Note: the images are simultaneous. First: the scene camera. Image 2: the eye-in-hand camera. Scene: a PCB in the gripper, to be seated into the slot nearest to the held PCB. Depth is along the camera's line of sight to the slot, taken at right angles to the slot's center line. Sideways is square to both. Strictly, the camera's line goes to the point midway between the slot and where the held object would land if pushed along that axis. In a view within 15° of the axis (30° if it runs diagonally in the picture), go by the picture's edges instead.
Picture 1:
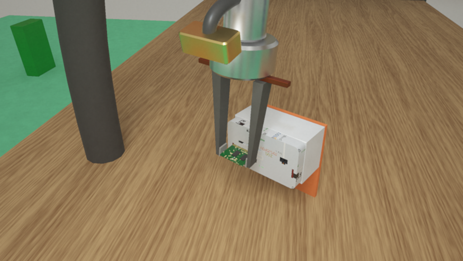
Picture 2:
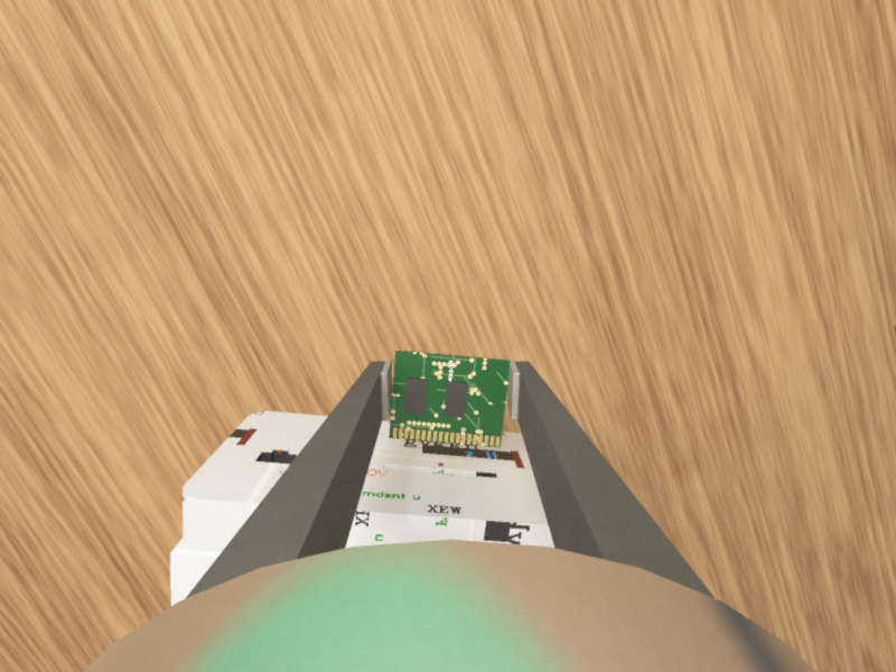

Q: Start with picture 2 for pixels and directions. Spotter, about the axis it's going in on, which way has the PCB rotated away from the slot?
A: Clockwise

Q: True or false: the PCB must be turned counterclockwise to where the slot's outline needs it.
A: True

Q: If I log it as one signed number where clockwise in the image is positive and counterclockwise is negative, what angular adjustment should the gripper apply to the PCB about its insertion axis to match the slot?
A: -2.7°

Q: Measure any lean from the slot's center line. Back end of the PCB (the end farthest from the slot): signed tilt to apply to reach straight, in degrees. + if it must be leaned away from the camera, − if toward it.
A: -3.3°
